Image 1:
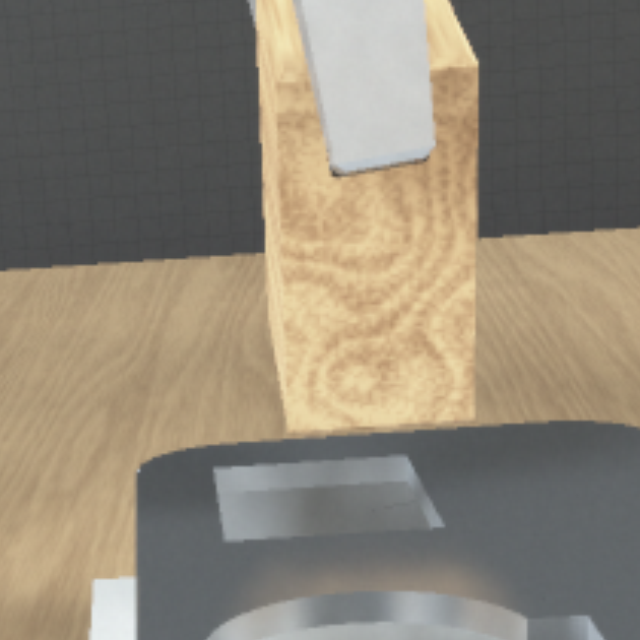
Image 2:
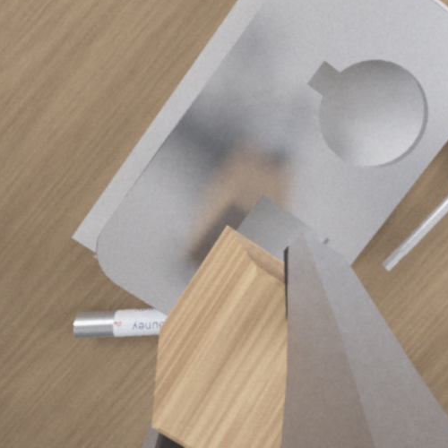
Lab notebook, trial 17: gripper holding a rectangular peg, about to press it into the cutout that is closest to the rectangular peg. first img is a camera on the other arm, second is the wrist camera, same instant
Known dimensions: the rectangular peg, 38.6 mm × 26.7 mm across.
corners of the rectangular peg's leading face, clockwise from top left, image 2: (227,229), (284,267), (225,363), (165,325)
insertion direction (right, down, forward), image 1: [0.09, 0.97, 0.24]
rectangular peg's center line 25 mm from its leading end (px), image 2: (236,323)
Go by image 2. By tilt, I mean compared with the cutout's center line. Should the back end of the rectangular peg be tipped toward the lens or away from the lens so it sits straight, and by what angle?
Away from the lens, 14°
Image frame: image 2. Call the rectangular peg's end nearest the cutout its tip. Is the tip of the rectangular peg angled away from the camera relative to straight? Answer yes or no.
yes
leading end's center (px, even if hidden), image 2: (226,295)
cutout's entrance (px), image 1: (320,495)
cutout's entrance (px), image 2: (263,262)
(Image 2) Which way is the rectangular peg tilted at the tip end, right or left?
Left
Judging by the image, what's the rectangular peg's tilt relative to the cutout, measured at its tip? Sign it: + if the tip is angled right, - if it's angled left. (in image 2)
-9°
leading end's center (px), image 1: (365,370)
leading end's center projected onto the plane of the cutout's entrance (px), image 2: (229,270)
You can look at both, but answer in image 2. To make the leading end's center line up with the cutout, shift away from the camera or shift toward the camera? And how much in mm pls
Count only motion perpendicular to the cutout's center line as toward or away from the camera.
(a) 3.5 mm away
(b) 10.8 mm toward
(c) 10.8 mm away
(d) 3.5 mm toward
d
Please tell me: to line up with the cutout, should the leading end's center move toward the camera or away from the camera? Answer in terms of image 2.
toward
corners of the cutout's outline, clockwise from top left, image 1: (213,468), (406,455), (444,527), (224,541)
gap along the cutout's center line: 16.8 mm
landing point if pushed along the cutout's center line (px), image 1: (369,475)
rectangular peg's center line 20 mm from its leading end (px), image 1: (363,253)
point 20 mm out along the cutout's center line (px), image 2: (264,291)
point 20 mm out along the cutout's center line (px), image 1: (314,367)
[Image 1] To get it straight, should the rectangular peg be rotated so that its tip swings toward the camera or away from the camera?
Toward the camera
